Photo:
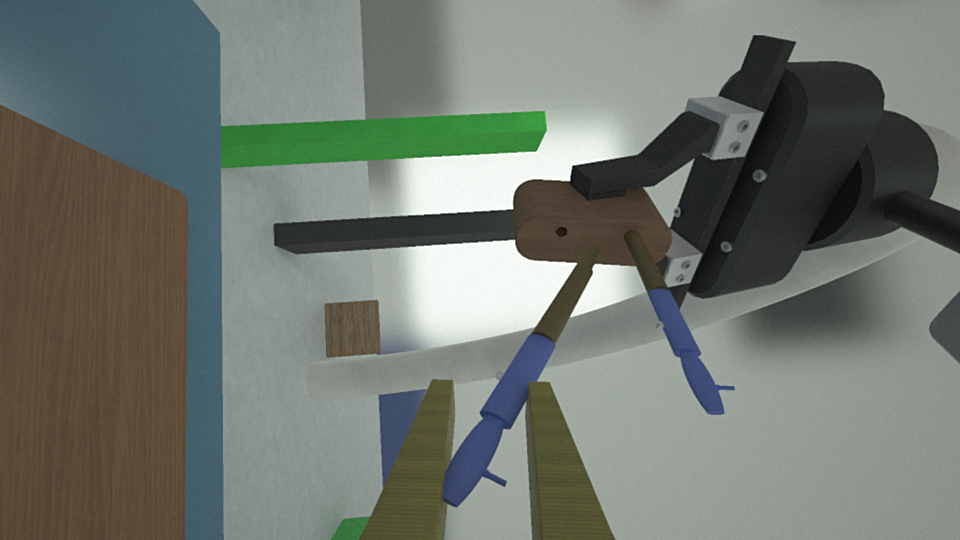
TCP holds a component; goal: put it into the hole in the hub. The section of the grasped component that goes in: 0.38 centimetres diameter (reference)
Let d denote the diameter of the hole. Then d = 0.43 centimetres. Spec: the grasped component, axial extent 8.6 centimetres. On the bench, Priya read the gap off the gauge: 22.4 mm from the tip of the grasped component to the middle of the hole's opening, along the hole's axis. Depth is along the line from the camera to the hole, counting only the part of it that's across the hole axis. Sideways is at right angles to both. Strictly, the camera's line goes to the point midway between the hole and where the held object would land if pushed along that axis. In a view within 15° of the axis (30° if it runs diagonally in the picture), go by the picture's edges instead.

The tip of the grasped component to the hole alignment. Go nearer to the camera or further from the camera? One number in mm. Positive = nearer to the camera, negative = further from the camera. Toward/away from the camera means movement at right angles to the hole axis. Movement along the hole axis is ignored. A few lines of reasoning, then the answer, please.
Tip at (595, 250), hole at (561, 232)
Gap along the axis ≈ 22.4 mm
Pushed straight in, it lands at (583, 214)
Its miss has a component of 10.5 px nearer to the camera
Scale that way ≈ 2.39 px/mm
Offset = 10.5 / 2.39 = 4.4 mm
Final answer: -4.4
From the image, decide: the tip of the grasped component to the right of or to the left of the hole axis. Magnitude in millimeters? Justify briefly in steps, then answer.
Tip at (595, 250), hole at (561, 232)
Gap along the axis ≈ 22.4 mm
Pushed straight in, it lands at (583, 214)
Its miss has a component of 26.1 px to the right
Scale that way ≈ 2.89 px/mm
Offset = 26.1 / 2.89 = 9.0 mm
Final answer: 9.0 mm right
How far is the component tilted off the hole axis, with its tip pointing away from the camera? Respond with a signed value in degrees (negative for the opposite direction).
11
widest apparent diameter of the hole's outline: 12 px
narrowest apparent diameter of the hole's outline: 10 px
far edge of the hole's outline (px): (563, 236)
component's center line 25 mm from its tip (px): (569, 295)
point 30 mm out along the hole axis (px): (573, 283)
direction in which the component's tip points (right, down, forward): [0.48, -0.51, 0.72]
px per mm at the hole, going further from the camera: 2.3
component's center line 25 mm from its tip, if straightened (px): (613, 303)
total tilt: 27°
